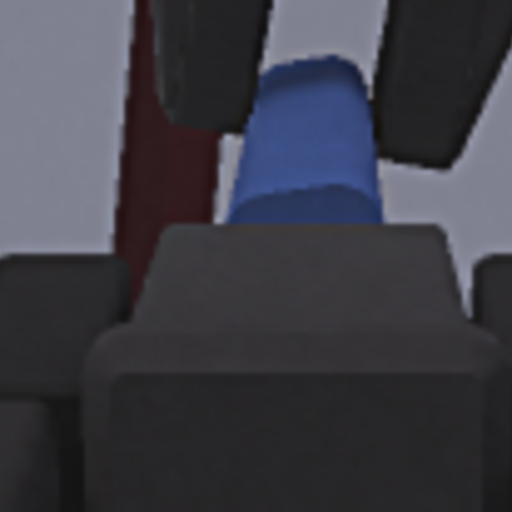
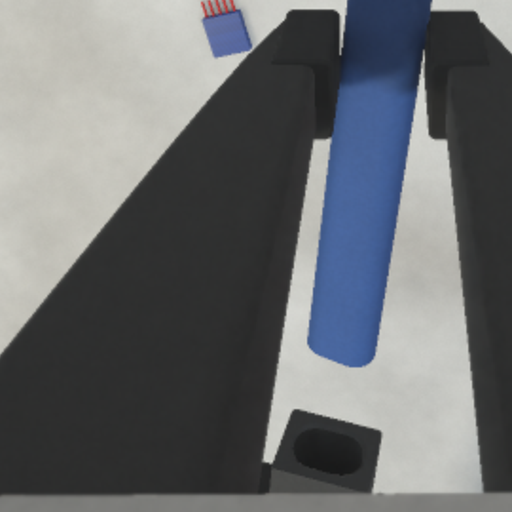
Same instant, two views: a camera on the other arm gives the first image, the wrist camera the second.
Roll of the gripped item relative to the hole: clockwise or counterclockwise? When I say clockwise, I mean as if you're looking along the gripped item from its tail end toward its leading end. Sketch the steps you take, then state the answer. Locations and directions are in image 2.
Across its leading end, its midline runs from (309, 333) to (374, 357)
Matched to the hole, that would run from (307, 337) to (375, 353)
So it's rolled about 8° clockwise
Answer: clockwise
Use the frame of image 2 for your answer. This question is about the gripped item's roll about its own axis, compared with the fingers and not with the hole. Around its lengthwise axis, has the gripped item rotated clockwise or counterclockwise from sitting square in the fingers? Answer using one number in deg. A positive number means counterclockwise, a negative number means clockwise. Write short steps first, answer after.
Across its leading end, its midline runs from (309, 333) to (374, 357)
Square in the fingers, that would run from (306, 342) to (376, 348)
So it's rolled about 19° clockwise
Answer: -19
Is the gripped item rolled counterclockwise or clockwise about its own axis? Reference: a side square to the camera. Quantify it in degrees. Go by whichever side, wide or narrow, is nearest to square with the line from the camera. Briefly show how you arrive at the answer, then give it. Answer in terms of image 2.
Across its leading end, its midline runs from (309, 333) to (374, 357)
Square to the camera, that would run from (306, 341) to (376, 349)
So it's rolled about 17° clockwise
Answer: clockwise, 17 deg
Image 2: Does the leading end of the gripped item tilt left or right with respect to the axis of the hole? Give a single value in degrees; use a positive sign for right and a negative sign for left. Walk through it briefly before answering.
Leading end at (341, 345)
50 mm back along its center line: (372, 120)
If it were straight, that would be at (372, 120)
The difference has a component of 0.2 px right
At about 5.93 px/mm, that's 0.2 / 5.93 = 0.0 mm
Its tail end leans asin(0.0 / 50) = 0° that way
Answer: 0
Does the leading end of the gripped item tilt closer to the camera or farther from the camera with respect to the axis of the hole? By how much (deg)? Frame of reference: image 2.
0 deg
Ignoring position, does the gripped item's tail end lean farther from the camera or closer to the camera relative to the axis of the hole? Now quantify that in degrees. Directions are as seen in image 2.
0 deg
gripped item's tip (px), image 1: (303, 238)
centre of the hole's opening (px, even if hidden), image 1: (303, 326)
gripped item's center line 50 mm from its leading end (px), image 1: (308, 140)
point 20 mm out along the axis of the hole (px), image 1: (306, 264)
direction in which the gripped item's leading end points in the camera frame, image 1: [0.00, 0.20, -0.98]
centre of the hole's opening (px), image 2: (328, 448)
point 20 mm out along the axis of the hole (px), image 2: (338, 375)
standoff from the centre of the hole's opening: 28.1 mm
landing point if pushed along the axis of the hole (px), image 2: (327, 450)
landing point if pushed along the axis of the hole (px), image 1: (299, 321)
